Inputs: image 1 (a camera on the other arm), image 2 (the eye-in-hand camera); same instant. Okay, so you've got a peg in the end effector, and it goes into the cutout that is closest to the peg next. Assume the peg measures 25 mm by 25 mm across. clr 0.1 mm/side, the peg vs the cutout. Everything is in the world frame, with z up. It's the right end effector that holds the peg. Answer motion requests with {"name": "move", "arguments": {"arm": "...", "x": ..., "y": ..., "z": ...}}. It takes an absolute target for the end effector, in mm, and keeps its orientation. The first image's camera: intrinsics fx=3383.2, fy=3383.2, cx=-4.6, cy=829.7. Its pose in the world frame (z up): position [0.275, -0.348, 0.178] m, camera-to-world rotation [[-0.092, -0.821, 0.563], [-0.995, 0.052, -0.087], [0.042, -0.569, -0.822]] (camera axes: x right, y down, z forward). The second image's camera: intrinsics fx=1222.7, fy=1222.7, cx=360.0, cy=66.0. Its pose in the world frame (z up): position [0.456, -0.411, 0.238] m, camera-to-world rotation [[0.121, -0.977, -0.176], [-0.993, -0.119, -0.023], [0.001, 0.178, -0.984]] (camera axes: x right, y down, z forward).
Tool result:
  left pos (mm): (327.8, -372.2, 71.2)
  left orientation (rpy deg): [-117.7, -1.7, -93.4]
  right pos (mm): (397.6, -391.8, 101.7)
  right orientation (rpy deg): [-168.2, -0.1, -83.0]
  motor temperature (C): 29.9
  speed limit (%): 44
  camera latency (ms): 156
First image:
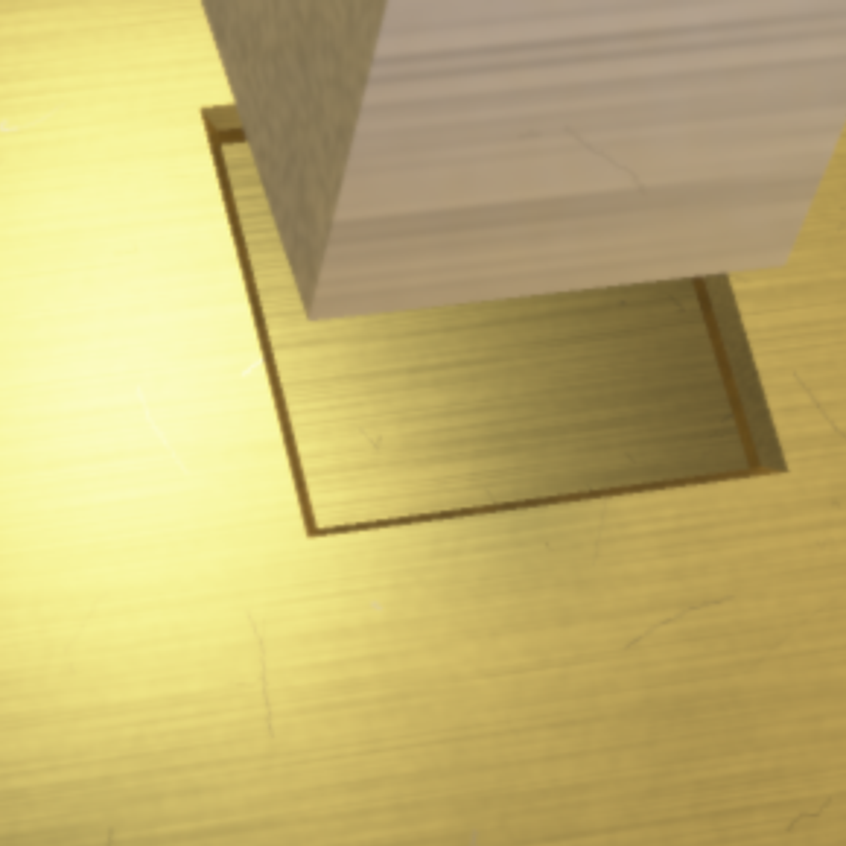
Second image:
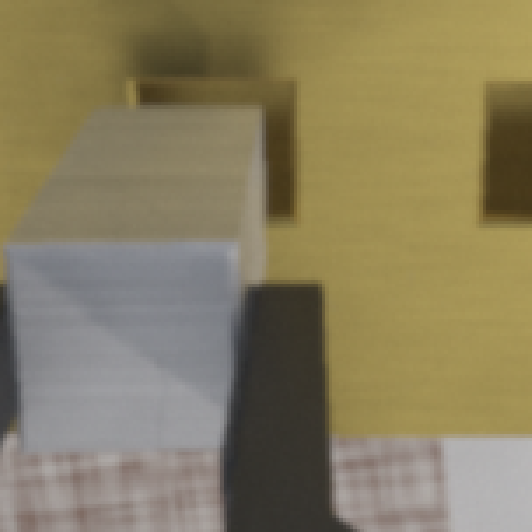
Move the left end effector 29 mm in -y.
{"name": "move", "arguments": {"arm": "left", "x": 327.8, "y": -401.2, "z": 71.2}}

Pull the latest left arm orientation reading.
[-117.7, -1.7, -93.4]
